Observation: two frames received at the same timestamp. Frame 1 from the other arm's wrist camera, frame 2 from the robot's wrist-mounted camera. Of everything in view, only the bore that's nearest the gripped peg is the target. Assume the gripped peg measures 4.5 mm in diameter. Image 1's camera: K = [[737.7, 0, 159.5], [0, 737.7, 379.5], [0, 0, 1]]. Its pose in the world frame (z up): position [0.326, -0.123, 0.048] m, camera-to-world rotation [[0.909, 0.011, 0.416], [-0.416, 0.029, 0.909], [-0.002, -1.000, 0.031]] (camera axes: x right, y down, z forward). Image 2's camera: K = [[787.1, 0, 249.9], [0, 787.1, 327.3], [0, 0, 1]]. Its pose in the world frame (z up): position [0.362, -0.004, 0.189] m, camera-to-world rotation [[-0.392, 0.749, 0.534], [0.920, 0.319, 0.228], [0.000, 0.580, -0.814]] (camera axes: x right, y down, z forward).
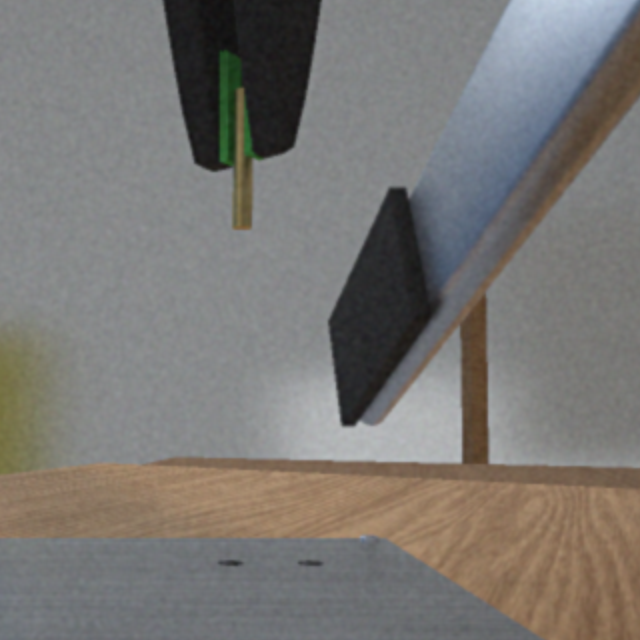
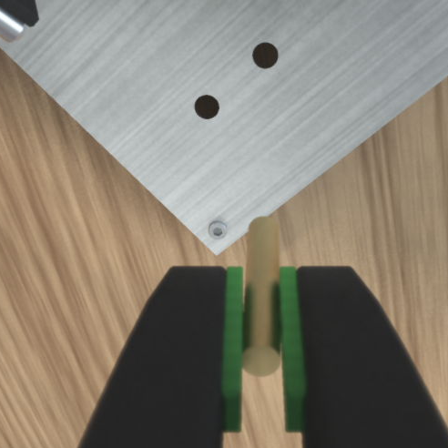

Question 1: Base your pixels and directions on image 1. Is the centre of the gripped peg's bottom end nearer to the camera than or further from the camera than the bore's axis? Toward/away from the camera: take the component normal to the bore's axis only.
Further

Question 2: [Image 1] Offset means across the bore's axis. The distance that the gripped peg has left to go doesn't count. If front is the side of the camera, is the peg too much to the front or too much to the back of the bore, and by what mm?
Too much to the back, 1.6 mm.

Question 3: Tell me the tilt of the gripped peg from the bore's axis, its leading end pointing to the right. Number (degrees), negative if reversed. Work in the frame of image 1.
-1
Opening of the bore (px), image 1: [230, 563]
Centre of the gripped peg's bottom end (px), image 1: [242, 228]
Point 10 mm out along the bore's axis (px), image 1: [230, 517]
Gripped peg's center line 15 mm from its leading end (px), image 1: [243, 161]
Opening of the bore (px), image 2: [265, 55]
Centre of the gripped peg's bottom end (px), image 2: [263, 230]
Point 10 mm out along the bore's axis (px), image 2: [266, 69]
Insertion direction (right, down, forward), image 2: [0.00, -0.58, 0.81]
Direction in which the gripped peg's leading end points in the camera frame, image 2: [0.02, -0.58, 0.81]
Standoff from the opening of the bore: 74.5 mm
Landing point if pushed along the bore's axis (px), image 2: [259, 69]
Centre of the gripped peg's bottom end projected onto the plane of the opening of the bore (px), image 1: [243, 561]

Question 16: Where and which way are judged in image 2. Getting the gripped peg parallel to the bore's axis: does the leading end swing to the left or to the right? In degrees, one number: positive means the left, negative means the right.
+1
